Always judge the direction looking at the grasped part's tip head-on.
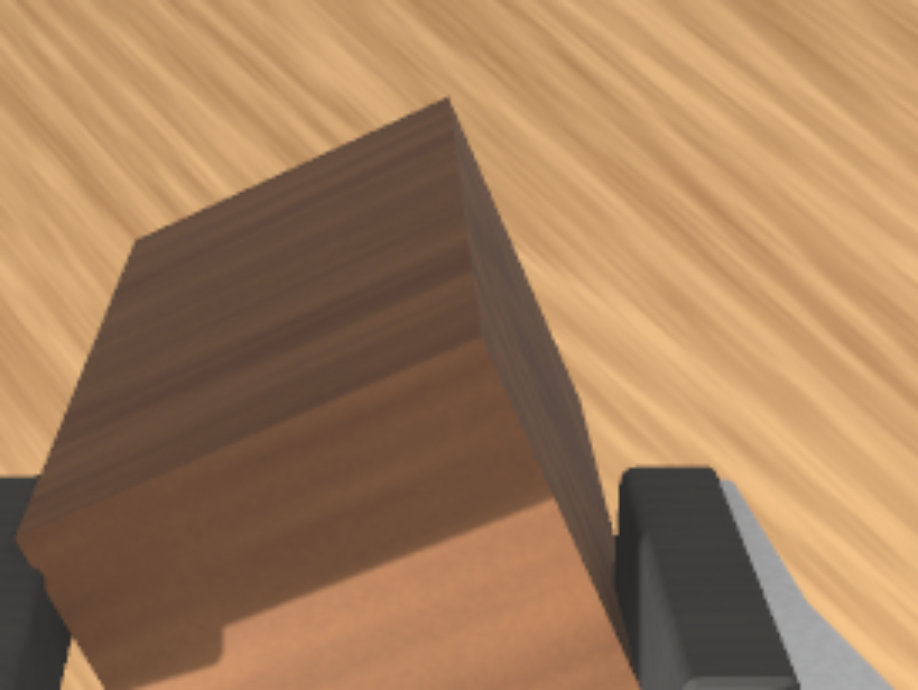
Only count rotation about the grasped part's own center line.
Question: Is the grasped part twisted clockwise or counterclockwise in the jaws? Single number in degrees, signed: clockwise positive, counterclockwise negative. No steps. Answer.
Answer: 24
